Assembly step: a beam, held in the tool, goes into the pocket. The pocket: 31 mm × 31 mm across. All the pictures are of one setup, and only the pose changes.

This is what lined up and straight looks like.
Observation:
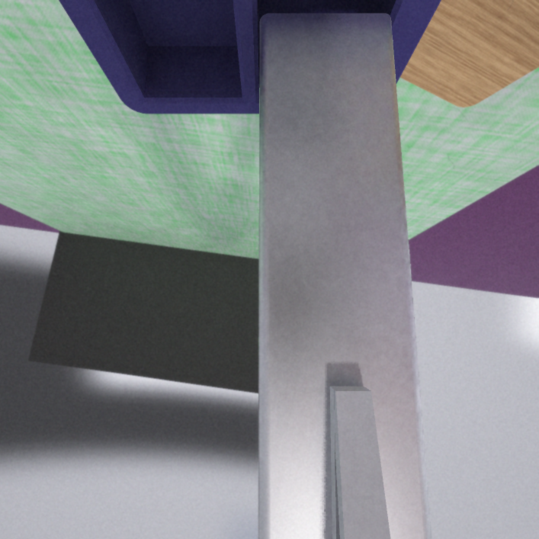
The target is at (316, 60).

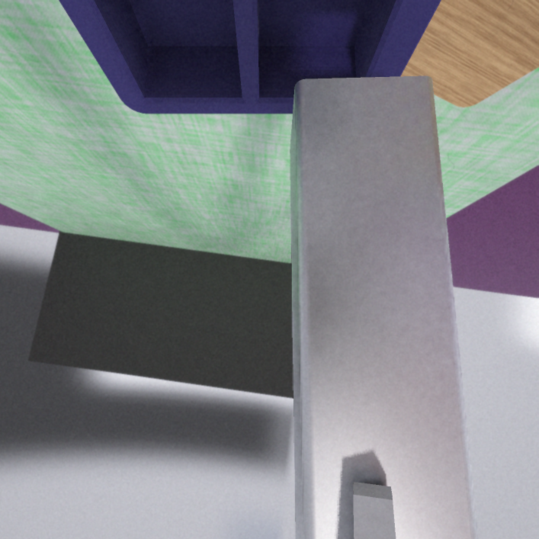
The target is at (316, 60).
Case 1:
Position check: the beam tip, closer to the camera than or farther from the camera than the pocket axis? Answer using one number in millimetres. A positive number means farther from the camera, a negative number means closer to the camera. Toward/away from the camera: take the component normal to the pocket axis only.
2.1
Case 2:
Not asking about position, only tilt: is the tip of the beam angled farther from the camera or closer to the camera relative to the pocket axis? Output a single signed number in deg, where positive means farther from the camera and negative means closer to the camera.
0
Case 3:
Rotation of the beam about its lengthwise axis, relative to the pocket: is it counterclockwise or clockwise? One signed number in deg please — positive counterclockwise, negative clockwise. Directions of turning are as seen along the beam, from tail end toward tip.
2
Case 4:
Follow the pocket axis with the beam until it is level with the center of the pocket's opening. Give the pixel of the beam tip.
(346, 61)

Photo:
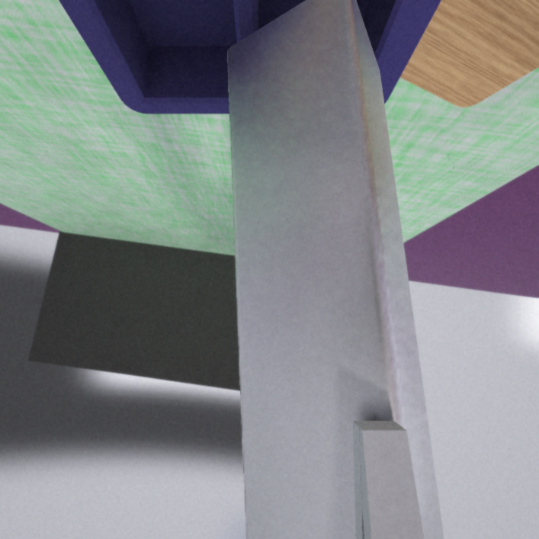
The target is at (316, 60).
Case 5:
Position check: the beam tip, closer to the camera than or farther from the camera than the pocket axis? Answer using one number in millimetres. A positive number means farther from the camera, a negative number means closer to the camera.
-5.0
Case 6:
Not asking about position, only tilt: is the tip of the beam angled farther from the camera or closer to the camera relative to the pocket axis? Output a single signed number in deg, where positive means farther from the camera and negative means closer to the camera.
0
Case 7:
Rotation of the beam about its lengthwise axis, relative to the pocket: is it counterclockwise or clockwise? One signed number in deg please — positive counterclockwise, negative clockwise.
31
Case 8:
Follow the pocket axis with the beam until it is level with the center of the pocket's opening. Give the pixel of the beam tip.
(306, 45)

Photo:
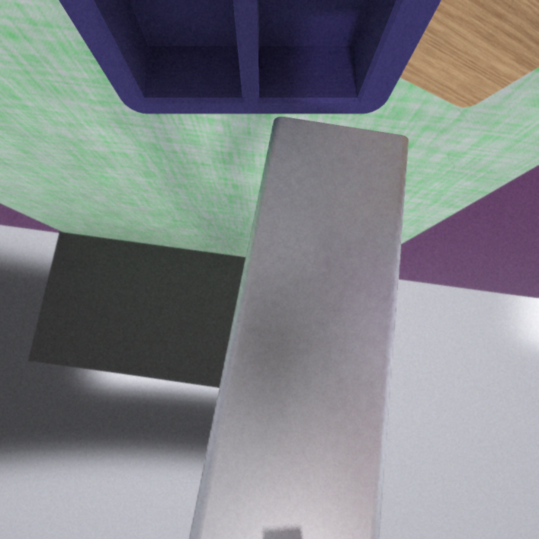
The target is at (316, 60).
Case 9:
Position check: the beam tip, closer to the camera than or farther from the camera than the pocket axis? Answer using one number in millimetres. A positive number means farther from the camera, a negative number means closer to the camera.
2.4
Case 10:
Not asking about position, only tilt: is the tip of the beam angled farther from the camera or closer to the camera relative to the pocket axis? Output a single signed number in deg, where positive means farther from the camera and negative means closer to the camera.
7
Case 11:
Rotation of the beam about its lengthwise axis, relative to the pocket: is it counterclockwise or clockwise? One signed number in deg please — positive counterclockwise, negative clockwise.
0
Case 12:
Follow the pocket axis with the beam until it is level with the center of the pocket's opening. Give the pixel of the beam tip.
(324, 66)

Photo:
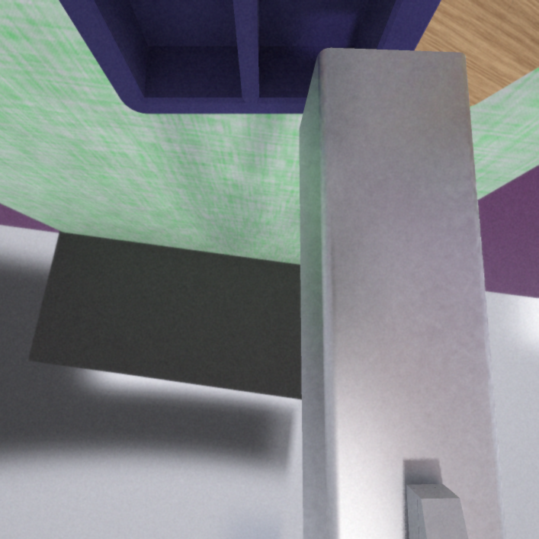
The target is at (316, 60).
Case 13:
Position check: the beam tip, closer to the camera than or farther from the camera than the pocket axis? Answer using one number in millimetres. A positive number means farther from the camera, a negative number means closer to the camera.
-3.1
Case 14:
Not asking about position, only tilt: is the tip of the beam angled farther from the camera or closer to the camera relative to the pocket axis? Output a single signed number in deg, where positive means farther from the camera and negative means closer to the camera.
-2
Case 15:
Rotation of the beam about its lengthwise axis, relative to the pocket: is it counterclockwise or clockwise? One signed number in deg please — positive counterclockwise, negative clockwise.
-2
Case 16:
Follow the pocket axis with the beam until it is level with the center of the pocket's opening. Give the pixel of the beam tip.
(364, 39)

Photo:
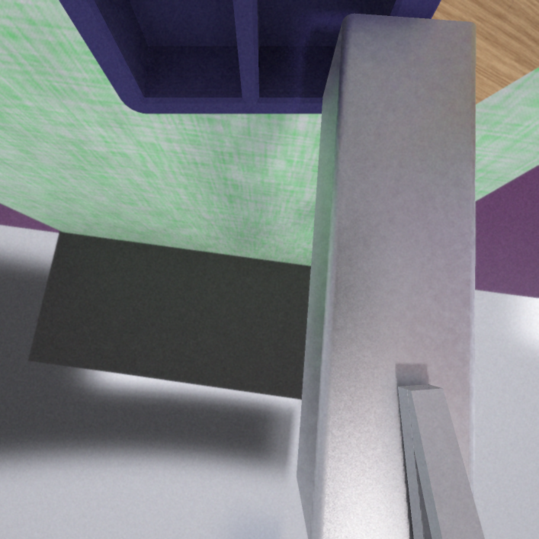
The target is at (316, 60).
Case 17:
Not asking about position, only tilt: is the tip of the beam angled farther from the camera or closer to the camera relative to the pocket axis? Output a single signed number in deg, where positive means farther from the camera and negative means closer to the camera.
-1
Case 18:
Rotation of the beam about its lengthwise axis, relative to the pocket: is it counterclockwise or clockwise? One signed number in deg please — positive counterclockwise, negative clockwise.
0
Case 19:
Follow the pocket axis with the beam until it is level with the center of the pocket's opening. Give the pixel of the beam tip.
(386, 59)

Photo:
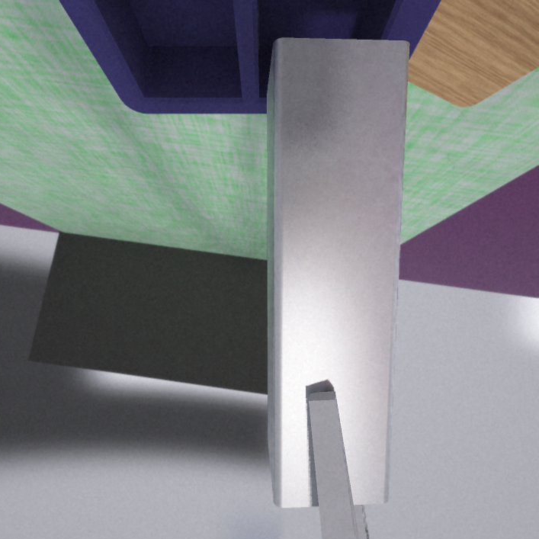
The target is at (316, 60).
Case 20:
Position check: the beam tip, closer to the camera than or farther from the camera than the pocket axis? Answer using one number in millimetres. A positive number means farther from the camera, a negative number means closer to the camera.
-2.0
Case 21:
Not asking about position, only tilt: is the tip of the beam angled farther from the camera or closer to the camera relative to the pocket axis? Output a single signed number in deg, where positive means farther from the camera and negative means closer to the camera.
-16
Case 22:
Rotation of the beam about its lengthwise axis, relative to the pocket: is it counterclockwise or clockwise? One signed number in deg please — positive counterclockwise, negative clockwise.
-3
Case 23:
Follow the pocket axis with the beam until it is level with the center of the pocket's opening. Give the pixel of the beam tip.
(326, 52)

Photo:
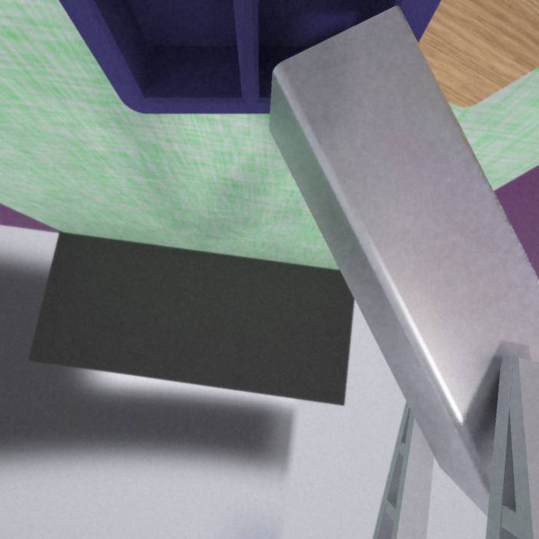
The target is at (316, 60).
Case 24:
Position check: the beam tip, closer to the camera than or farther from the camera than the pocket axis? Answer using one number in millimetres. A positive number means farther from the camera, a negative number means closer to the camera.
-4.2
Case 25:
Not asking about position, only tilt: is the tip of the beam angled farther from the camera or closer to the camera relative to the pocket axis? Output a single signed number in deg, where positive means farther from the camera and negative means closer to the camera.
-15
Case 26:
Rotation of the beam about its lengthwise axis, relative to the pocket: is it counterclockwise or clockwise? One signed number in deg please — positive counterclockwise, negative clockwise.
1
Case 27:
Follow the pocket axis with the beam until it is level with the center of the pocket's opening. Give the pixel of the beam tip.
(322, 45)
